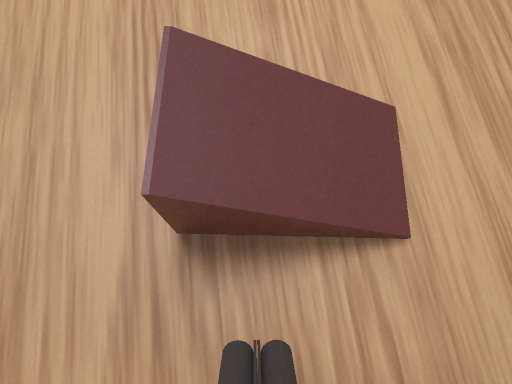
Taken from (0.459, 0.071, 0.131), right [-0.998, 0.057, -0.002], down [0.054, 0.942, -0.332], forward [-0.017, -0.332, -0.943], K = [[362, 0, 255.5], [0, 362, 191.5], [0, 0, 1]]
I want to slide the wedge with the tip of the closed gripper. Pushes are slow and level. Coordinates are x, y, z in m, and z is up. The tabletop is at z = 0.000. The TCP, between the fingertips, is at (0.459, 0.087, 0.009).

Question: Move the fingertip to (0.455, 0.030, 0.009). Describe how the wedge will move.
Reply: It slides along with almost no turn.

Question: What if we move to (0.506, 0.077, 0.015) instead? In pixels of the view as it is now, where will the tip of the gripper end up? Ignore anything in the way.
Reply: (98, 351)

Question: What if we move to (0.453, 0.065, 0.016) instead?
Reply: (272, 298)

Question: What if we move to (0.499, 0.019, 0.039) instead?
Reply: (103, 136)

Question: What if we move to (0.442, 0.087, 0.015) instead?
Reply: (315, 372)
